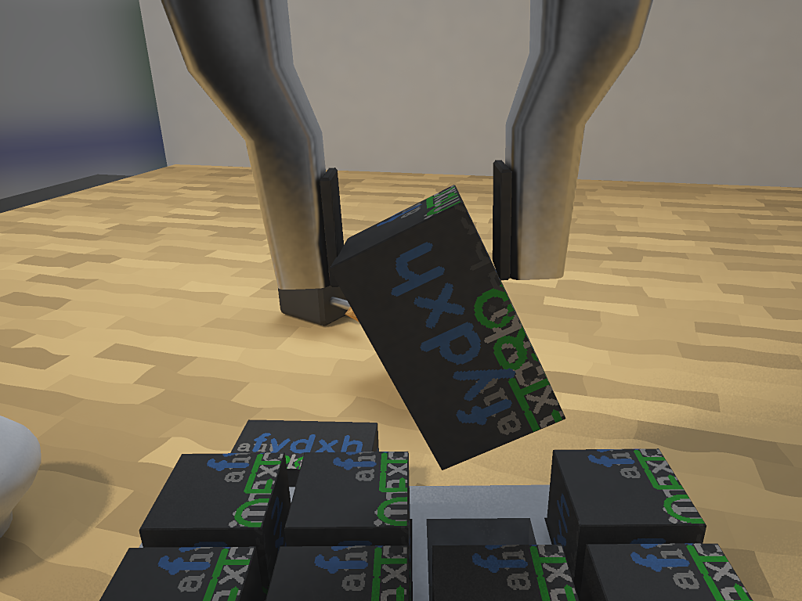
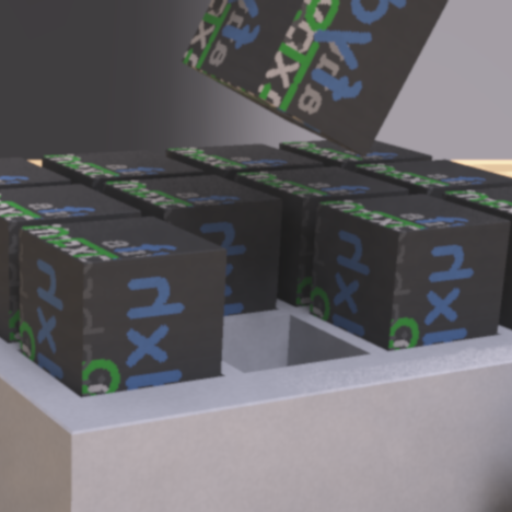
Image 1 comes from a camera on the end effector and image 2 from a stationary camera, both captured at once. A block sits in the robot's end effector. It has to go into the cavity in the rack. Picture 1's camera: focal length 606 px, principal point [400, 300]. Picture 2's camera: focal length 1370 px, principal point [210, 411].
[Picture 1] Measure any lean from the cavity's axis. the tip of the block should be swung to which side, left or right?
left
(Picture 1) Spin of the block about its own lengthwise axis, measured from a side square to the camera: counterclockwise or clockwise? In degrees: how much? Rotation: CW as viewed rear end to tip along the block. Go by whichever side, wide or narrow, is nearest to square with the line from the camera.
Clockwise, 7°
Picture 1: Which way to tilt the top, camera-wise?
Toward the camera.
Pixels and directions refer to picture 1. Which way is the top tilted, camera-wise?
Away from the camera.
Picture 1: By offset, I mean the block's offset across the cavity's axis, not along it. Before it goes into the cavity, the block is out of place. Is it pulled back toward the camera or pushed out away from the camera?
Pulled back
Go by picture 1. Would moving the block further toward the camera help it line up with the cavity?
No
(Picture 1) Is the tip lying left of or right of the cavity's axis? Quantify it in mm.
Right, 1.2 mm
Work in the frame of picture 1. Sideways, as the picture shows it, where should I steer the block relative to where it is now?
Further left
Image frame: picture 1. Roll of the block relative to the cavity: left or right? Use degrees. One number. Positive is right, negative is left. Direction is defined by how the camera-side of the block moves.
0
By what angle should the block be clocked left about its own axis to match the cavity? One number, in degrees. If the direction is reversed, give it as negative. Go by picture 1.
0
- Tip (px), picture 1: [495, 413]
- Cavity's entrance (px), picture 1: [483, 558]
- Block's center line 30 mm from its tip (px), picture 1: [422, 270]
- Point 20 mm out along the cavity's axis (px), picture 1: [486, 480]
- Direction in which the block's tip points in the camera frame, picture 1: [0.45, 0.86, 0.25]
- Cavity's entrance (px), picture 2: [268, 341]
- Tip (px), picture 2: [272, 109]
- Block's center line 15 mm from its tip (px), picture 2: [319, 16]
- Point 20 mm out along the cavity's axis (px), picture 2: [275, 216]
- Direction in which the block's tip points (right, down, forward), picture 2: [-0.46, 0.87, 0.18]
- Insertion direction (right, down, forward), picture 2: [-0.04, 0.94, 0.35]
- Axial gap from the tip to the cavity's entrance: 36.0 mm
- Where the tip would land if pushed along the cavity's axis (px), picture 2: [259, 340]
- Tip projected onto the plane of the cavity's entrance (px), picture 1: [489, 563]
